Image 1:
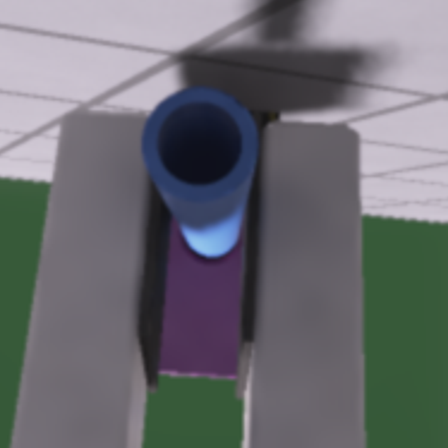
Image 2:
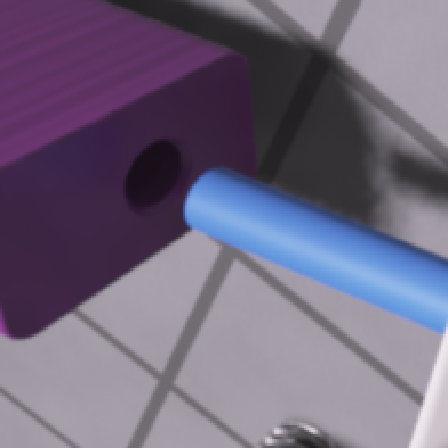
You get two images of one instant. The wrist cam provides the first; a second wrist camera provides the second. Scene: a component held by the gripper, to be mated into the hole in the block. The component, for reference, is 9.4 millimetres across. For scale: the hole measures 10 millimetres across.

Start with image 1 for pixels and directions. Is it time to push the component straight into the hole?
Yes. It's lined up and straight, so guide it straight in.
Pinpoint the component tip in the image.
[212, 228]
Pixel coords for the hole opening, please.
[211, 232]
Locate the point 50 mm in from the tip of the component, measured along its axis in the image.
[207, 198]
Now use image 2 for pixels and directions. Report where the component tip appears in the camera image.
[211, 199]
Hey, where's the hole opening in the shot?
[159, 176]
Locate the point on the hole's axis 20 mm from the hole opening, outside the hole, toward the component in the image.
[280, 227]
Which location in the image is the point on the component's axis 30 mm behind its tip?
[399, 276]
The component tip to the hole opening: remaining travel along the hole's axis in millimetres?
8.6 mm
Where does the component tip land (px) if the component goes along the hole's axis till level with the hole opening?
[160, 177]
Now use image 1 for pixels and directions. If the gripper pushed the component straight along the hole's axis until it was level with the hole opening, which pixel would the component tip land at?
[212, 231]
